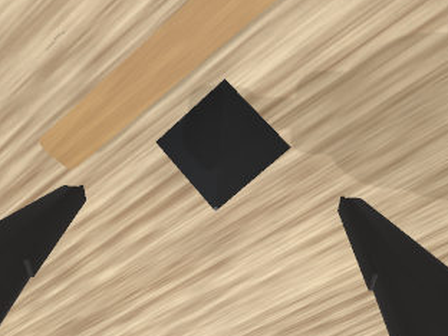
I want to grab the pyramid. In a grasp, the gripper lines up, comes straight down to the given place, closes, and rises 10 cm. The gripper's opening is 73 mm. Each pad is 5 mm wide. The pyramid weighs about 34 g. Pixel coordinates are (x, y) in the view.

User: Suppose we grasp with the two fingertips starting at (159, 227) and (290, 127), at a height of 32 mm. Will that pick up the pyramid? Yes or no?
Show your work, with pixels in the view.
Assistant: Way in: clear.
The fingers overlap it by 18 mm from their tips.
Width at the pads: 17 mm
Once gripped, the pads press on it about 25° from head-on.
Weight: about 34 g
Center of mass: (221, 157), 0 mm horizontally from the middle of where it's gripped
The pads can hold that.
Answer: Yes
